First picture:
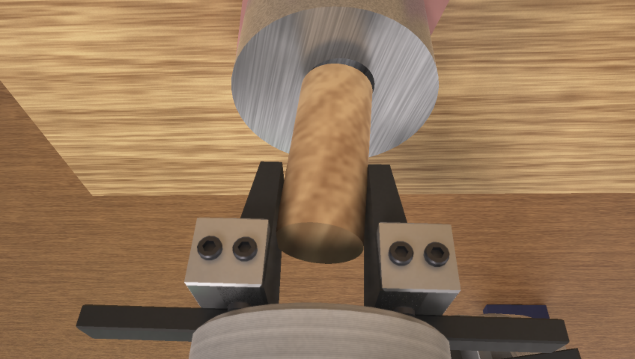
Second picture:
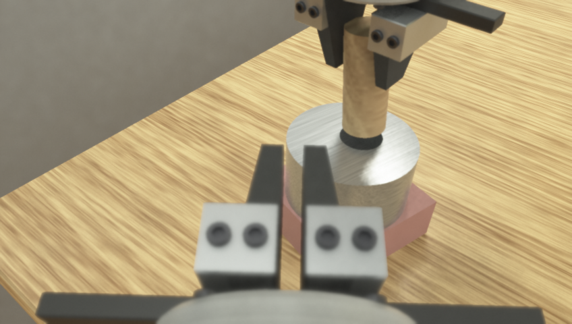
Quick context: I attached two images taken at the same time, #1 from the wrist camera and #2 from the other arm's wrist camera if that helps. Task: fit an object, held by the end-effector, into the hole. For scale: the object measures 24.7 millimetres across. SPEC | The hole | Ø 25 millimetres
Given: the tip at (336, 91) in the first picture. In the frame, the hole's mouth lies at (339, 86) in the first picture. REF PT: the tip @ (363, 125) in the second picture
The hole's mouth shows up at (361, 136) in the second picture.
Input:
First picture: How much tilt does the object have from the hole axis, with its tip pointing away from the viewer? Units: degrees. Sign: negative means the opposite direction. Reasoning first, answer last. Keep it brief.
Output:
If it were straight, the object would be seen about 43° from end-on
It's seen about 45° from end-on
Its tail end leans 45 - 43 = 2° away from the viewer, so its tip points toward the viewer
Final answer: -2
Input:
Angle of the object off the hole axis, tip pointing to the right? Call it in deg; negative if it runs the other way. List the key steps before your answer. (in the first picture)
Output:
Tip at (336, 91)
50 mm back along its center line: (321, 215)
If it were straight, that would be at (336, 213)
The difference has a component of 14.2 px to the left
At about 3.53 px/mm, that's 14.2 / 3.53 = 4.0 mm
Its tail end leans asin(4.0 / 50) = 5° that way, so its tip points to the right
Final answer: 5
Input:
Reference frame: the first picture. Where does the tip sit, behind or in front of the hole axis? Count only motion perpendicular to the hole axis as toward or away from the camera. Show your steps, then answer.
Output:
The first picture: tip at (336, 91), hole at (339, 86)
The second picture: tip at (363, 125), hole at (361, 136)
Let g be the gap along the axis, d the offset away from the first picture's camera, and s the offset to the right in the first picture
s ≈ -1.1 mm
In the first picture it looks 1.7 mm out along the axis: 0.67 g + 0.74 d = 1.7
In the second picture it looks 6.6 mm out along the axis: 0.8 g - 0.53 d - 0.28 s = 6.6
Solving: g = 5.9 mm, d = -3.0 mm
Final answer: In front
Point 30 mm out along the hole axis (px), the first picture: (339, 150)
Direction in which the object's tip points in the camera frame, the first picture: [0.11, -0.82, 0.56]
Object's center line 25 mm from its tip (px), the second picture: (365, 86)
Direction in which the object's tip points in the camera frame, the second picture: [0.06, 0.77, 0.63]
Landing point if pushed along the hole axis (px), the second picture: (362, 133)
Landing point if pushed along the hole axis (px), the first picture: (336, 79)
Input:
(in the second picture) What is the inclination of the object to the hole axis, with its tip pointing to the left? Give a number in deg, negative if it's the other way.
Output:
-5
